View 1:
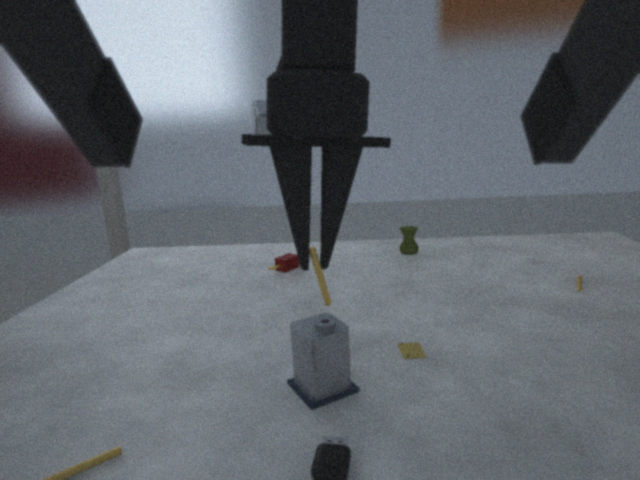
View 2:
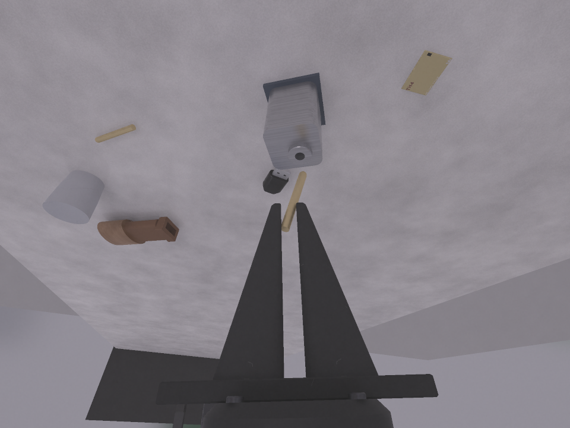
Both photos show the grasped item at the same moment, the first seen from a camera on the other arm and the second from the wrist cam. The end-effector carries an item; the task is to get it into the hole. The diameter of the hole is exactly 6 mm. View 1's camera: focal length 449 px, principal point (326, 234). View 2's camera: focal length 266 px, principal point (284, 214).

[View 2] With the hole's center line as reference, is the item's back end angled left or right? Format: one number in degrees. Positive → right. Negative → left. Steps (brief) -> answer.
Leading end at (303, 172)
30 mm back along its center line: (290, 212)
If it were straight, that would be at (302, 215)
The difference has a component of 12.8 px left
At about 1.97 px/mm, that's 12.8 / 1.97 = 6.5 mm
Its back end leans asin(6.5 / 30) = 13° that way, so its leading end points right
=> -13

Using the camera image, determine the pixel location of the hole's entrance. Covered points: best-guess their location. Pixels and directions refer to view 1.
(325, 321)

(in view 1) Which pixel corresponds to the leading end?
(328, 305)

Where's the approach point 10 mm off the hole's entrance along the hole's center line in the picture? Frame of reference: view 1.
(324, 307)

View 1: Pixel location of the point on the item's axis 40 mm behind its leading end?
(312, 248)

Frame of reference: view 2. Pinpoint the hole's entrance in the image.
(299, 156)

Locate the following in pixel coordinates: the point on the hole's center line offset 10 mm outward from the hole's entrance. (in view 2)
(299, 168)

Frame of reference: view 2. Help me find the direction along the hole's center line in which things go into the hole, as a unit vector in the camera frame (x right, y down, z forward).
[0.05, -0.81, 0.58]

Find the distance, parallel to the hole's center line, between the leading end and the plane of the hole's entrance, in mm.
11.4 mm

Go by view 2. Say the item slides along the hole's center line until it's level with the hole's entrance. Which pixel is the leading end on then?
(303, 158)

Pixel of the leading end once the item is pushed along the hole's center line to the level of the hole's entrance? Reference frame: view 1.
(329, 321)
